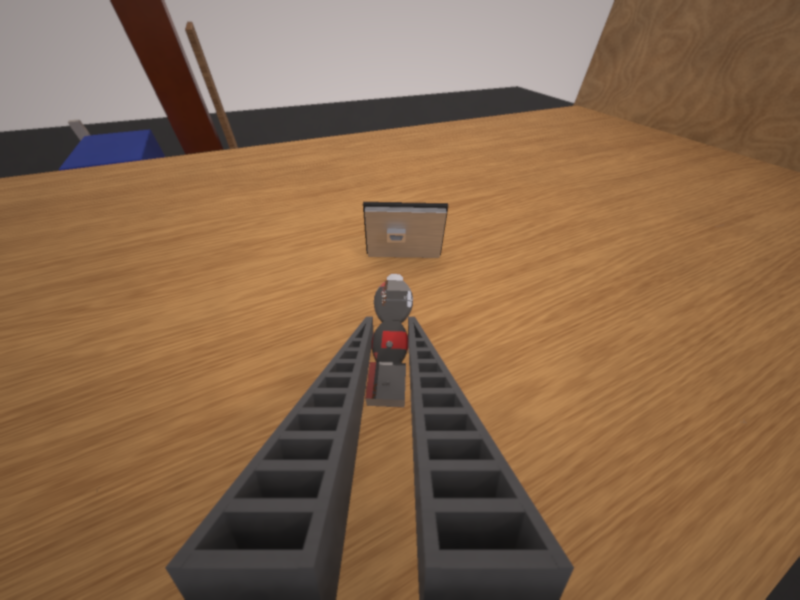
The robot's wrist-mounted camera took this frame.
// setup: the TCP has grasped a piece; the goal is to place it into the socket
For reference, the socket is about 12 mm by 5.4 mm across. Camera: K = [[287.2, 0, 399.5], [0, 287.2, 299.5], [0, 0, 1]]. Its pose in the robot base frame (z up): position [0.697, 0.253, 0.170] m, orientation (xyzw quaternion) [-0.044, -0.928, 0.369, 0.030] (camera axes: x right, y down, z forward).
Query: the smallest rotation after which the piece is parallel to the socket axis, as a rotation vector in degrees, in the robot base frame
[2, 0, 3]

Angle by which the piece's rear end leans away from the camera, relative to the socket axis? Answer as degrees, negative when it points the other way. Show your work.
If it were straight, the piece would be seen about 42° from end-on
It's seen about 44° from end-on
Its rear end leans 44 - 42 = 2° away from the camera, so its leading end points towards the camera
So: +2

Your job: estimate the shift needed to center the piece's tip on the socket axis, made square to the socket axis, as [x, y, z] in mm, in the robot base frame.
[-0.1, 0.0, -12.2]

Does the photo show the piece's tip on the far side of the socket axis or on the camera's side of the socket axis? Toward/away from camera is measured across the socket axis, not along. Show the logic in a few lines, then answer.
Leading end at (395, 275), socket at (396, 237)
Gap along the axis ≈ 61.7 mm
Pushed straight in, it lands at (396, 225)
Its miss has a component of 12.5 px towards the camera
Scale that way ≈ 1.03 px/mm
Offset = 12.5 / 1.03 = 12.1 mm
So: camera's side

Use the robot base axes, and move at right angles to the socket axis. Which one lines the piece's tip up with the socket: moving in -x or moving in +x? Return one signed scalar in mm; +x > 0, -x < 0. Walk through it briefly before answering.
Move right ≈ 0.1 mm, along [-0.99, 0.10, 0.00]
Move away from the camera ≈ 12.2 mm, along [0.00, 0.00, -1.00]
x: 0.1 × -0.99 + 12.2 × 0.0 = -0.1 mm
So: -0.1

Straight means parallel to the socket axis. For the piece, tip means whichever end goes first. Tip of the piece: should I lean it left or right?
Left.

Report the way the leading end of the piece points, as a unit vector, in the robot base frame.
[-0.15, -0.99, 0.04]
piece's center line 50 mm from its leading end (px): (390, 337)
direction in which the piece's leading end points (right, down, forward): [0.05, -0.75, 0.66]
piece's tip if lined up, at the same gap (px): (395, 288)
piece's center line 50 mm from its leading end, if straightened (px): (394, 335)
